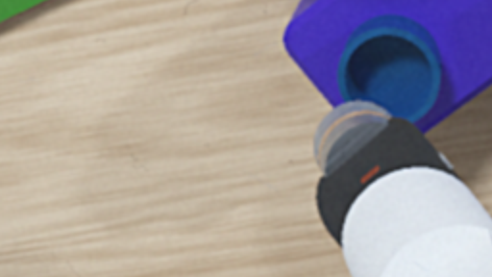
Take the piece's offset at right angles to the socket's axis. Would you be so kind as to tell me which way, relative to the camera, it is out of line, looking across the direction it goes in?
Away from the camera

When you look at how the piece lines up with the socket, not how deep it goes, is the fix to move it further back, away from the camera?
No

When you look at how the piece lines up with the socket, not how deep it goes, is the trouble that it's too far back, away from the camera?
Yes

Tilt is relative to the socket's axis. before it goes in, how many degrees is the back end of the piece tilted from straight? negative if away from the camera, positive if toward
+6°

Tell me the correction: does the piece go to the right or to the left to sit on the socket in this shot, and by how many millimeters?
To the right, 2.9 millimeters

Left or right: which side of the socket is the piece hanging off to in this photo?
left

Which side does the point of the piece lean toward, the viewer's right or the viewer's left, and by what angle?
The viewer's left, 15°
